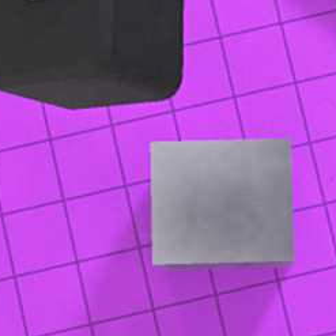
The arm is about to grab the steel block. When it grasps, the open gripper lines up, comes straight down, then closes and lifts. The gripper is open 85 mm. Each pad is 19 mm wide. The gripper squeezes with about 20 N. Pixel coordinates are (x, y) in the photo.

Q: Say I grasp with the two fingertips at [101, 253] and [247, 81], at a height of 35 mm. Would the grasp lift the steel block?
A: No
